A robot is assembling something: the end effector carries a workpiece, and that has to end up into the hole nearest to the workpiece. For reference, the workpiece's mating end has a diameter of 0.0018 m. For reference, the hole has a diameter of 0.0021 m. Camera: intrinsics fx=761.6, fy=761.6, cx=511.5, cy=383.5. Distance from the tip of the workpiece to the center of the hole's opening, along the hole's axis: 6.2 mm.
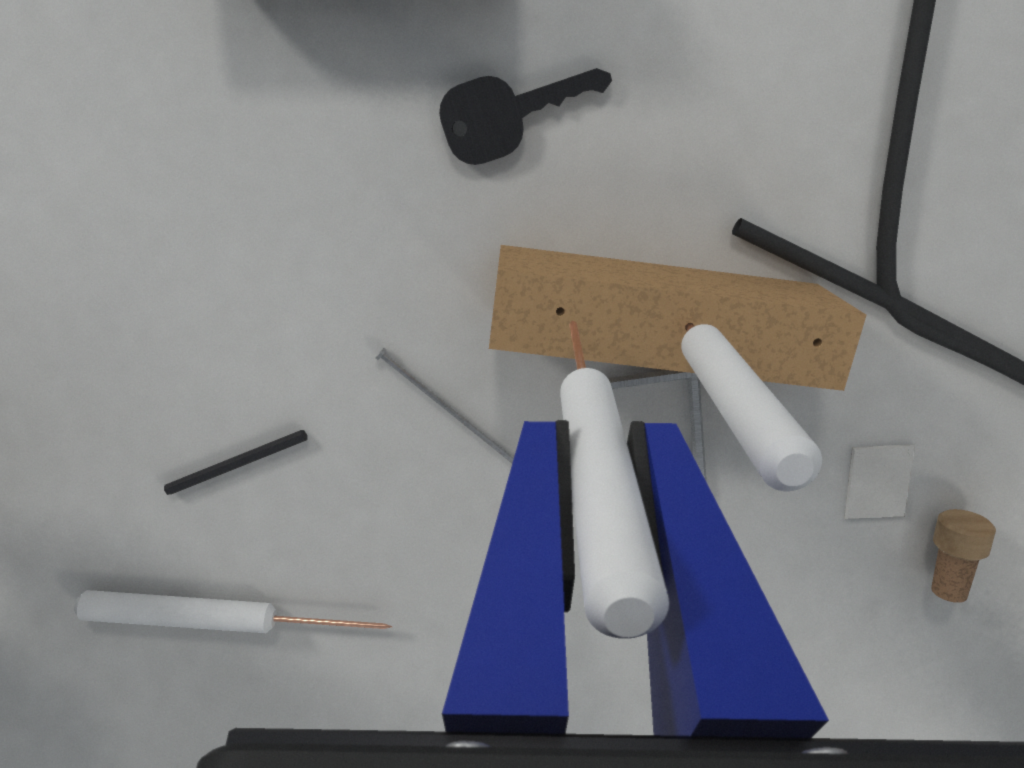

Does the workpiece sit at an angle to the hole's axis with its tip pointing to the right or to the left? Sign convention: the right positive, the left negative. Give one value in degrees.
1

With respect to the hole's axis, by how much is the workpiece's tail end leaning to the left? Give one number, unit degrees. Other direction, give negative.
1

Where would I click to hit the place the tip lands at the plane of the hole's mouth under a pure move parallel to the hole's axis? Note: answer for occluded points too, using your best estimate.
[570, 314]

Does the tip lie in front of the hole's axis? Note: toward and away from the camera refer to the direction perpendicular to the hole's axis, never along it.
no

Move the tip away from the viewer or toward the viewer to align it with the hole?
toward

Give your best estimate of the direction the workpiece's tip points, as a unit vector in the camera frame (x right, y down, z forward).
[0.01, -0.40, 0.92]

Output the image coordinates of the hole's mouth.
[560, 311]

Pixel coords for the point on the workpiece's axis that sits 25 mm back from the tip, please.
[579, 359]

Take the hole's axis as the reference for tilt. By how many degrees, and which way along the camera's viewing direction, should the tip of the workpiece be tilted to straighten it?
2° away from the camera

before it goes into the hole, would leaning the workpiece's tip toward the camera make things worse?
yes

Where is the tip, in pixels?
[572, 321]
